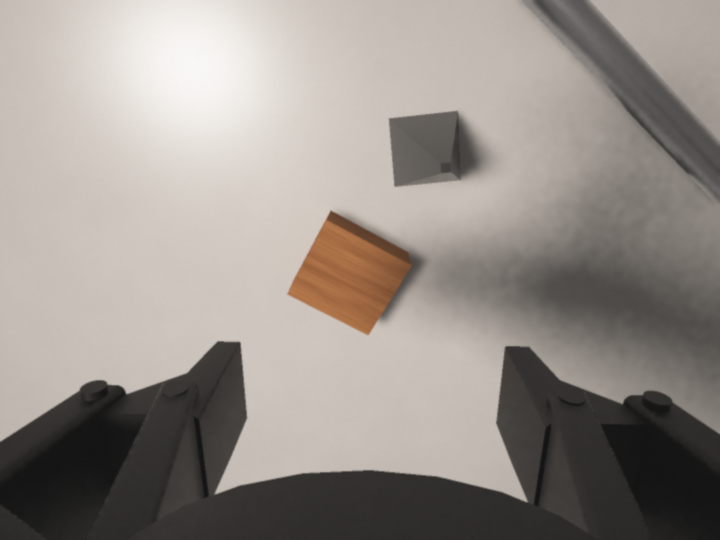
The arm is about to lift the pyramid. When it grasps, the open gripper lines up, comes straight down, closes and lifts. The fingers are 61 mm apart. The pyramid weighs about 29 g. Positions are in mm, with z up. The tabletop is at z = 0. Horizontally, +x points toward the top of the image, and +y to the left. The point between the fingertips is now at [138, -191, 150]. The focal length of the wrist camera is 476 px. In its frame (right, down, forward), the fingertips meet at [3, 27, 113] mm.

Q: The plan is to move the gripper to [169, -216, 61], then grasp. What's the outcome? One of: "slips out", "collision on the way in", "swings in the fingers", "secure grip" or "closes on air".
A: secure grip

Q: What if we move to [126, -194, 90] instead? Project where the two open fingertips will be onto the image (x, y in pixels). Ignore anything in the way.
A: [298, 322] and [465, 325]

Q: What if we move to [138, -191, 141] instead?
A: [253, 361] and [491, 366]

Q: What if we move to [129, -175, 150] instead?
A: [184, 415] and [431, 420]

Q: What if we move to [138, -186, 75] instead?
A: [283, 275] and [440, 277]

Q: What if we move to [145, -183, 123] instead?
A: [237, 310] and [450, 313]

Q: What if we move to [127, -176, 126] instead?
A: [217, 370] and [424, 374]

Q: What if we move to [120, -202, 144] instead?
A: [296, 431] and [529, 437]

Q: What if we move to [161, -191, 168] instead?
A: [210, 332] and [535, 337]
